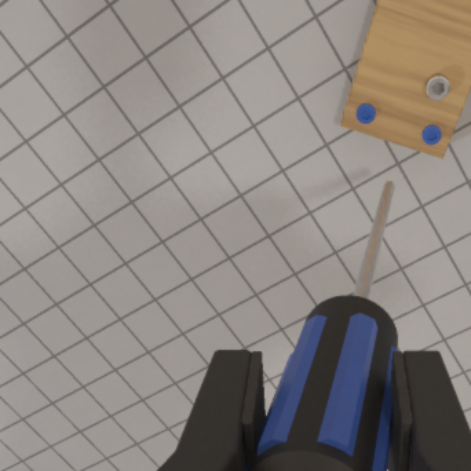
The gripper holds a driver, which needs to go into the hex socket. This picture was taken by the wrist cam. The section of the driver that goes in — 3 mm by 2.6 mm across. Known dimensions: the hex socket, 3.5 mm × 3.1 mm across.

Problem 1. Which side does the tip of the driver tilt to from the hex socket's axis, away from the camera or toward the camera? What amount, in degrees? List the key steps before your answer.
Tip at [389, 185]
50 mm back along its center line: [369, 262]
If it were straight, that would be at [393, 271]
The difference has a component of 12.0 px toward the camera
At about 4.44 px/mm, that's 12.0 / 4.44 = 2.7 mm
Its tail end leans asin(2.7 / 50) = 3° that way, so its tip points away from the camera
So: Away, 3 degrees

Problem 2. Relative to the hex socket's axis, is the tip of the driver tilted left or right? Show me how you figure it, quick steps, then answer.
Tip at [389, 185]
50 mm back along its center line: [369, 262]
If it were straight, that would be at [393, 271]
The difference has a component of 21.6 px left
At about 4.9 px/mm, that's 21.6 / 4.9 = 4.4 mm
Its tail end leans asin(4.4 / 50) = 5° that way, so its tip points right
So: Right

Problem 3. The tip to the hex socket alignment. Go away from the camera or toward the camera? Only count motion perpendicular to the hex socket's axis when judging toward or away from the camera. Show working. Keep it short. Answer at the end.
Tip at [389, 185], hex socket at [438, 88]
Gap along the axis ≈ 10.5 mm
Pushed straight in, it lands at [388, 172]
Its miss has a component of 72.5 px away from the camera
Scale that way ≈ 3.77 px/mm
Offset = 72.5 / 3.77 = 19.2 mm
So: Toward

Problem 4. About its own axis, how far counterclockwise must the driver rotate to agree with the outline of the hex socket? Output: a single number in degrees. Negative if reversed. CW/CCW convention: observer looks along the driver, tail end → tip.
-17

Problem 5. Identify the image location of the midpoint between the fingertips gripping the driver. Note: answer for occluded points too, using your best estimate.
[327, 403]

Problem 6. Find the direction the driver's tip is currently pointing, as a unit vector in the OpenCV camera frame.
[0.15, -0.51, 0.85]

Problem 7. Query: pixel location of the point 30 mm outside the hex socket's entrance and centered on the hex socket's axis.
[448, 120]

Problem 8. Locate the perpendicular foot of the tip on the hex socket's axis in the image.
[441, 98]
